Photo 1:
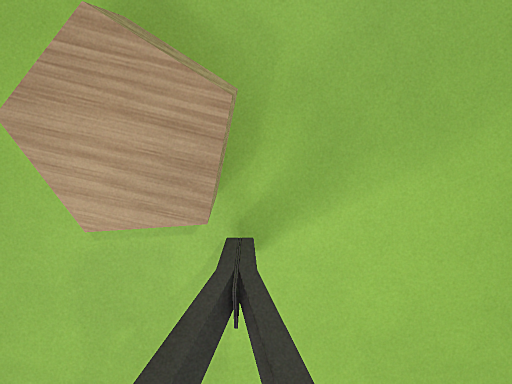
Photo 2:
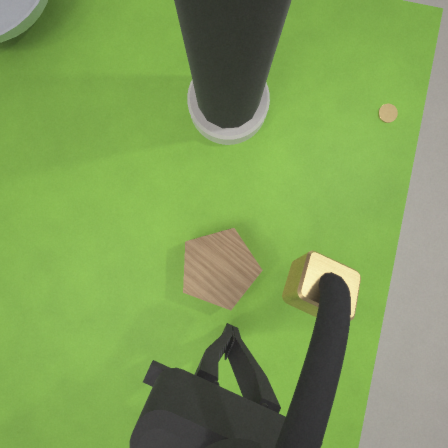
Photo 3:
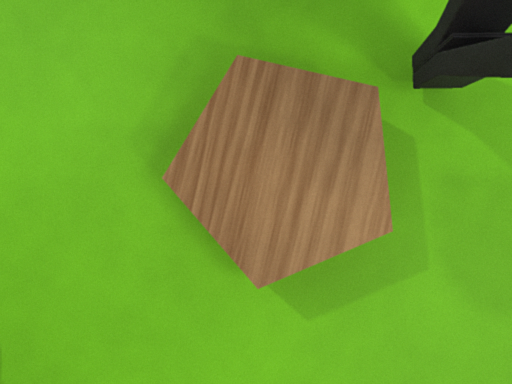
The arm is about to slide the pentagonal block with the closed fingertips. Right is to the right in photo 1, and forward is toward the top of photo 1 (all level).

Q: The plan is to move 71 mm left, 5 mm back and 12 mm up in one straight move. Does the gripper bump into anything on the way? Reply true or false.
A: false

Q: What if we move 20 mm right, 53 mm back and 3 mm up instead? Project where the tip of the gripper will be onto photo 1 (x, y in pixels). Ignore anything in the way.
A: [276, 330]

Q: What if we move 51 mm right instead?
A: [337, 254]

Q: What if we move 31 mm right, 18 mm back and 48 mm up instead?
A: [313, 365]

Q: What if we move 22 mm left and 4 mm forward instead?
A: [197, 246]
